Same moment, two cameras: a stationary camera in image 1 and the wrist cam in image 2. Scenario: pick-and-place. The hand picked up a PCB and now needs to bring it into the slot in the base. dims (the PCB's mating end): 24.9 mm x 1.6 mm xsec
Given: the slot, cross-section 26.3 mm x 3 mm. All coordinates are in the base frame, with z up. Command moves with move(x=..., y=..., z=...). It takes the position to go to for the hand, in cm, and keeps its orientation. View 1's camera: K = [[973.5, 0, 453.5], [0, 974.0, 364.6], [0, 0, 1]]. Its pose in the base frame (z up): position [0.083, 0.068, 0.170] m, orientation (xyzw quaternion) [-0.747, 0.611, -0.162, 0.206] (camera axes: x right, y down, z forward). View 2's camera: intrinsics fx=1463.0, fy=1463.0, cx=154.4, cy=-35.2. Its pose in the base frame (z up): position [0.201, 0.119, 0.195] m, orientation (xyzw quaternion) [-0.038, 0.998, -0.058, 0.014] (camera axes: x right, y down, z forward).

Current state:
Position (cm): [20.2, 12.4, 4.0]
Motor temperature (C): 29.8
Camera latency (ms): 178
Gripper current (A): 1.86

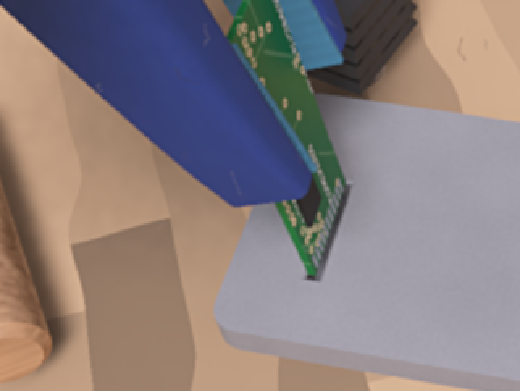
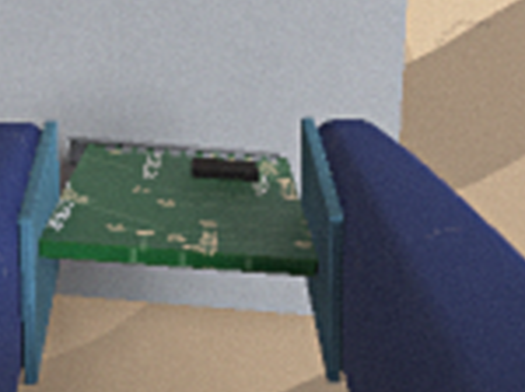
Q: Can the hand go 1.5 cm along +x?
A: move(x=21.7, y=12.4, z=4.0)
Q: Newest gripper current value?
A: 1.86 A
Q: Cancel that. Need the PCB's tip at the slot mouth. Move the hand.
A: move(x=20.4, y=12.5, z=3.7)
